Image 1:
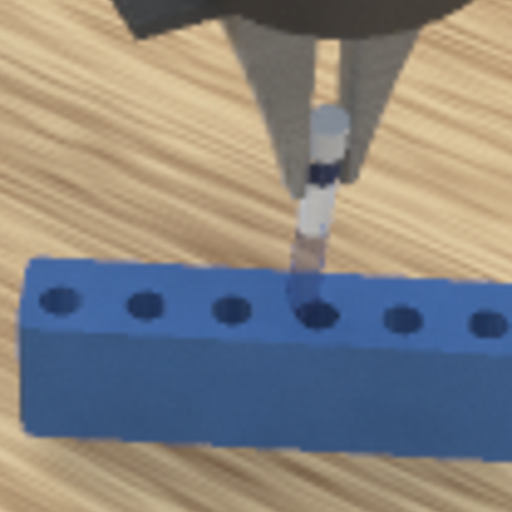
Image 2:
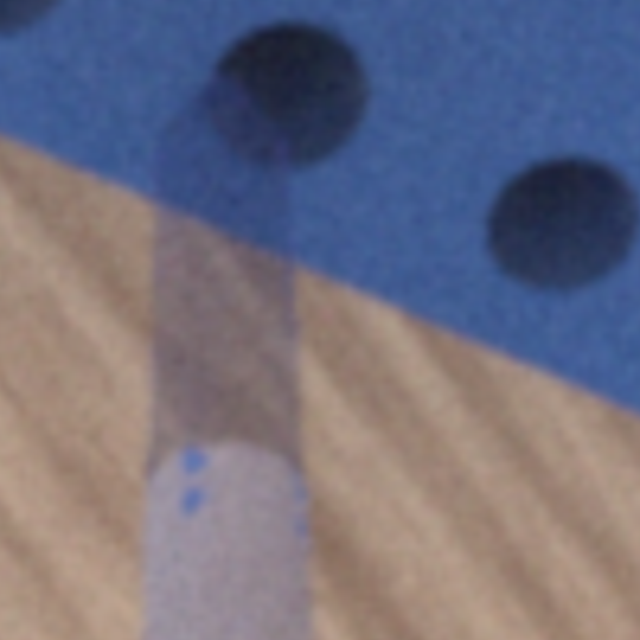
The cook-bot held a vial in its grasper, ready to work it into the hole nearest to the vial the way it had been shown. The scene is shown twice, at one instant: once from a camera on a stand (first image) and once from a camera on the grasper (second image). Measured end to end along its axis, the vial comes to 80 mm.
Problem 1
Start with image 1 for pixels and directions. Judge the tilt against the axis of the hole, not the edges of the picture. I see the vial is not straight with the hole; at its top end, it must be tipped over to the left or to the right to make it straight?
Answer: It must be tipped to the left.

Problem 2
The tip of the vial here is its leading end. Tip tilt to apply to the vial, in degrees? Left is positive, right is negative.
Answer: -3.2°

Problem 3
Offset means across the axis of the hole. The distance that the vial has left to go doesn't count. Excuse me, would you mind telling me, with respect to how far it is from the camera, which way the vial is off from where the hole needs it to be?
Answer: Too near the camera

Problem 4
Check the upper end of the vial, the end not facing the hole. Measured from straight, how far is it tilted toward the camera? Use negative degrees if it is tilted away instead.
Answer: 10.4°

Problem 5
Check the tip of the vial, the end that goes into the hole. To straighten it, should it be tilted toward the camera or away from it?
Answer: Toward the camera

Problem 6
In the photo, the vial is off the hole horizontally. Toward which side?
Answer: The left side

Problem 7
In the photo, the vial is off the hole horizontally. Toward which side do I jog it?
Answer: The right side
